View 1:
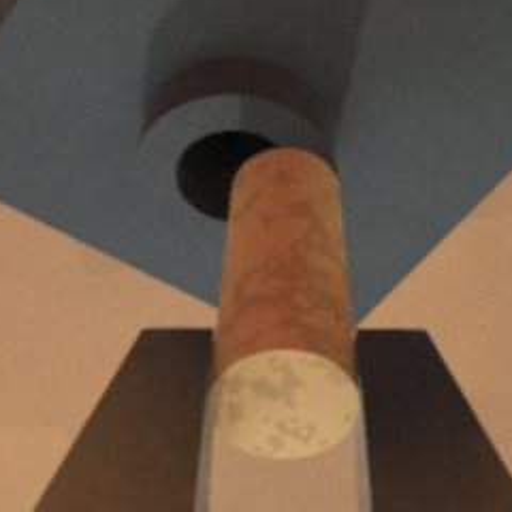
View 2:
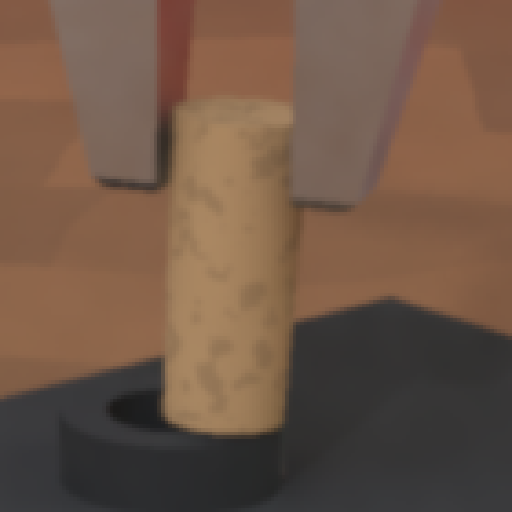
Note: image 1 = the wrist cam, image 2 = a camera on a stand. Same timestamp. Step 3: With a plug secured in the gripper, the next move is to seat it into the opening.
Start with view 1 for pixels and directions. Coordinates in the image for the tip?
(285, 191)
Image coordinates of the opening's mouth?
(235, 177)
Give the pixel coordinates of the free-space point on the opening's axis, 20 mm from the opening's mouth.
(222, 300)
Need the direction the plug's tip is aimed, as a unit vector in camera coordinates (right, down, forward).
[-0.01, -0.48, 0.88]
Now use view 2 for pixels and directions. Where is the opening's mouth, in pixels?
(172, 410)
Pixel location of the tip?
(223, 416)
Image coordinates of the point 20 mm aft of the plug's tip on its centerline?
(234, 236)
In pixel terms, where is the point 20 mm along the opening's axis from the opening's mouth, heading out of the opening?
(175, 233)
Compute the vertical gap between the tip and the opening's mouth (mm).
0.5
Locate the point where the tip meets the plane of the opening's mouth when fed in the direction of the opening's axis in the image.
(223, 420)
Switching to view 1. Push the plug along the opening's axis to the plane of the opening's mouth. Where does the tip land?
(285, 189)
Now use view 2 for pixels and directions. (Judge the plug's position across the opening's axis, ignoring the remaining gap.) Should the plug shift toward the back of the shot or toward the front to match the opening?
Toward the back
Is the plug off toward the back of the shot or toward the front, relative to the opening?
Toward the front
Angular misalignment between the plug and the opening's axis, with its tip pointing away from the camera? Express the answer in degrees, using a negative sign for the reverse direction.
-3
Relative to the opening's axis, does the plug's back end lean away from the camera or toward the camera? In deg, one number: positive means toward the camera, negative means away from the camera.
-3
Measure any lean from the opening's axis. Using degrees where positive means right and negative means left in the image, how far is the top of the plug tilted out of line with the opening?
2°
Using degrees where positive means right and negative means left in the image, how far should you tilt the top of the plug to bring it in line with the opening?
-2°
